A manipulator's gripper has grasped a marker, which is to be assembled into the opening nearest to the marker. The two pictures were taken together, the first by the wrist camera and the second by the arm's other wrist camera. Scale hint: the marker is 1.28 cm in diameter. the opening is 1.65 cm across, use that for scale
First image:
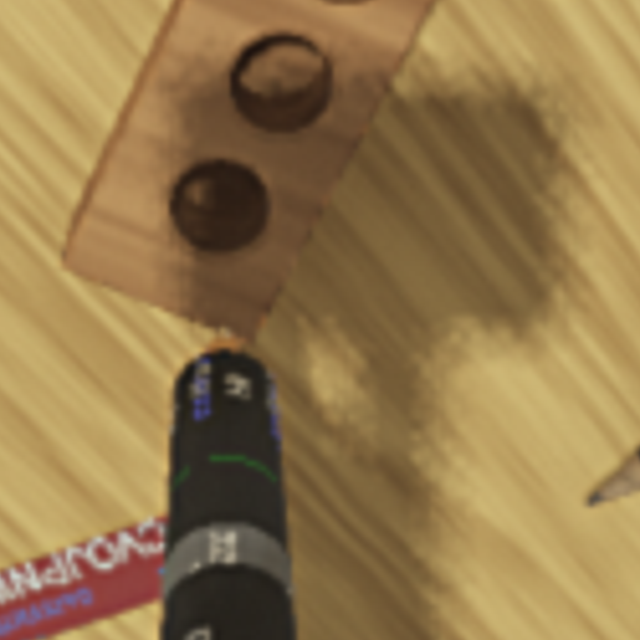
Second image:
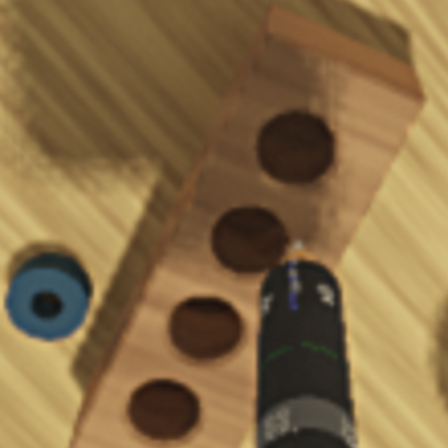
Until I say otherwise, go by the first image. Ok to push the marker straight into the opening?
Yes. It's lined up and straight, so guide it straight in.
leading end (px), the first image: (223, 332)
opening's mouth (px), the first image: (220, 210)
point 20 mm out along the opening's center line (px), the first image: (221, 262)
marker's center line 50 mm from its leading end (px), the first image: (227, 561)
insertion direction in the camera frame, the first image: [-0.04, -0.36, 0.93]
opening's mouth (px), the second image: (295, 151)
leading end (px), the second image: (298, 246)
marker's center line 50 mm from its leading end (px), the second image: (305, 427)
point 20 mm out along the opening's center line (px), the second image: (297, 191)
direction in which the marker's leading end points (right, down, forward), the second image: [-0.04, -0.36, 0.93]
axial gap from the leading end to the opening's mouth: 42.6 mm
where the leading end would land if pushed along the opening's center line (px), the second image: (296, 151)
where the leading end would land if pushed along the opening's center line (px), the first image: (220, 210)
